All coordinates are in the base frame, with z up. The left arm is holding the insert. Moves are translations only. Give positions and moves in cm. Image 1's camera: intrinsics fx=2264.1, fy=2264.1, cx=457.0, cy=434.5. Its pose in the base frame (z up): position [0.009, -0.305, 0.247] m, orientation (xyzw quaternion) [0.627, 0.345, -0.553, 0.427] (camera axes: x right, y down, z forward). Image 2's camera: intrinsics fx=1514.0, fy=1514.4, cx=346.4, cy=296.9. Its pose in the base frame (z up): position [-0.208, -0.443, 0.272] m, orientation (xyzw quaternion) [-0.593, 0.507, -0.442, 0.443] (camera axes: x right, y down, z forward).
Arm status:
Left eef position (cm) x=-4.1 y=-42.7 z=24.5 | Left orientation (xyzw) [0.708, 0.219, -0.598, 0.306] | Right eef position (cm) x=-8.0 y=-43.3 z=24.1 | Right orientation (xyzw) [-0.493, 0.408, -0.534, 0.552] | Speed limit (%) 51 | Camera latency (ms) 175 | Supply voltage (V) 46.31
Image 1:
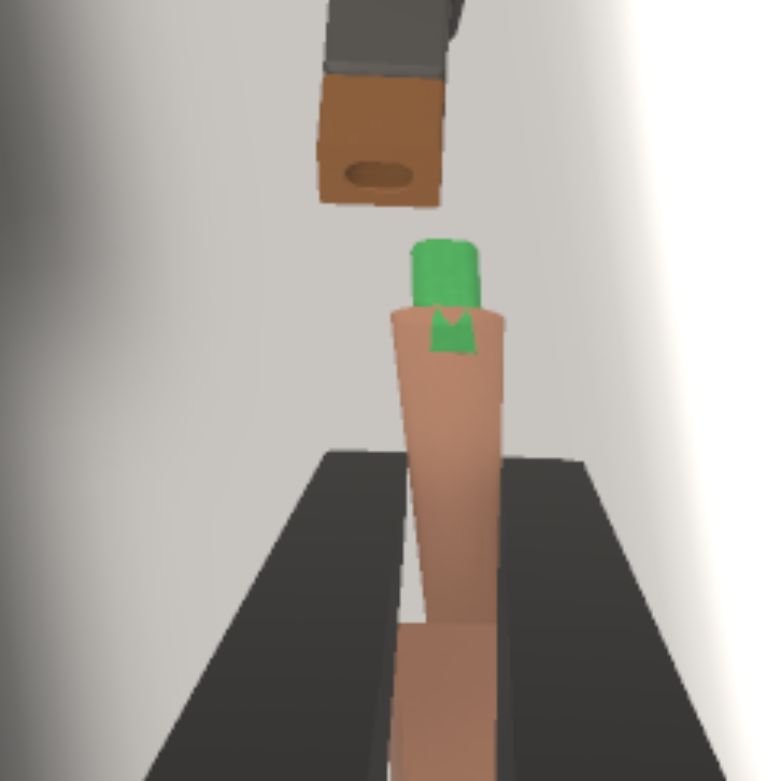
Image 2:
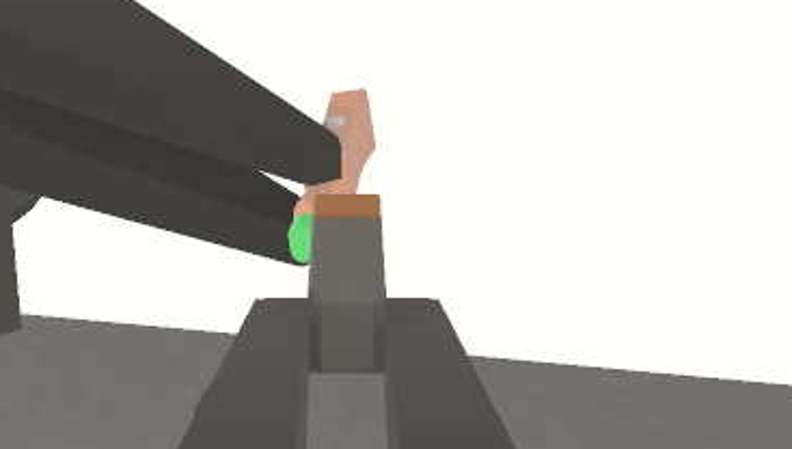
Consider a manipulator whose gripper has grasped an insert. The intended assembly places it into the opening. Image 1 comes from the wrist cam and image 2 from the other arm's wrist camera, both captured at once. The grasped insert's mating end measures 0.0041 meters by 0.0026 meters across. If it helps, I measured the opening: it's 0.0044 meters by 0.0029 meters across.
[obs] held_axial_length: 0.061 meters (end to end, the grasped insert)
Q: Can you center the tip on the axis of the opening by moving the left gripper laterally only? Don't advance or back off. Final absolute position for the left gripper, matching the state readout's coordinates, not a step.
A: x=-4.1 y=-43.1 z=25.0
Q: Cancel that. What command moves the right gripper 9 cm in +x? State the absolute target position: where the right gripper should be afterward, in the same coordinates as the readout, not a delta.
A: x=1.0 y=-43.3 z=24.1
